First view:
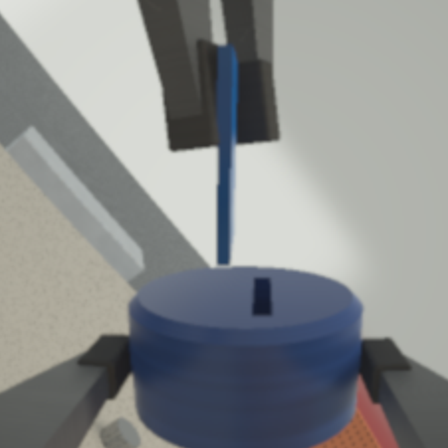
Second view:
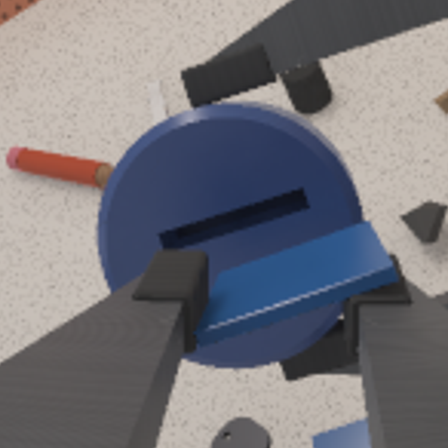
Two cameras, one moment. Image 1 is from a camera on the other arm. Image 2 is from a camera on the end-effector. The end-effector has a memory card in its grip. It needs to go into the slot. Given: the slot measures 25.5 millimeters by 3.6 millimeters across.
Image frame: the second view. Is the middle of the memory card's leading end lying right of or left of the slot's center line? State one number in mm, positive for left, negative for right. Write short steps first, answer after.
Leading end at [296, 253], slot at [233, 221]
Gap along the axis ≈ 11.1 mm
Pushed straight in, it lands at [298, 238]
Its miss has a component of 65.4 px right
Scale that way ≈ 6.08 px/mm
Offset = 65.4 / 6.08 = 10.8 mm
So: -10.8
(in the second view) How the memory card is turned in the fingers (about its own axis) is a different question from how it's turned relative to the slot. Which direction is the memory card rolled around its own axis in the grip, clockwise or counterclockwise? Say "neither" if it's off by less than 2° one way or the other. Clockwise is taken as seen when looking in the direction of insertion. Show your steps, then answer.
Across its leading end, its midline runs from [222, 278] to [371, 226]
Square in the fingers, that would run from [216, 251] to [375, 253]
So it's rolled about 21° counterclockwise
So: Counterclockwise
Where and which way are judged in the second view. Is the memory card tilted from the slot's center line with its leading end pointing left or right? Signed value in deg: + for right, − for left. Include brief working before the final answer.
Leading end at [296, 253]
30 mm back along its center line: [295, 303]
If it were straight, that would be at [288, 308]
The difference has a component of 7.5 px right
At about 8.71 px/mm, that's 7.5 / 8.71 = 0.9 mm
Its rear end leans asin(0.9 / 30) = 2° that way, so its leading end points left
So: -2
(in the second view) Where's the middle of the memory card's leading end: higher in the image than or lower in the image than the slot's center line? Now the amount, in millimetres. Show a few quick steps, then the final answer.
Leading end at [296, 253], slot at [233, 221]
Gap along the axis ≈ 11.1 mm
Pushed straight in, it lands at [298, 238]
Its miss has a component of 16.8 px down in the image
Scale that way ≈ 5.97 px/mm
Offset = 16.8 / 5.97 = 2.8 mm
So: Lower, 2.8 mm
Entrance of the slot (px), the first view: [262, 294]
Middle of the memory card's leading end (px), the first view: [226, 246]
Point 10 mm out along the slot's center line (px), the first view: [262, 243]
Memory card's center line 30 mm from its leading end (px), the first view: [228, 66]
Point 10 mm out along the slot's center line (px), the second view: [226, 232]
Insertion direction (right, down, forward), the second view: [0.02, -0.04, 1.00]
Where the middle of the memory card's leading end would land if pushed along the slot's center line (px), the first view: [227, 309]
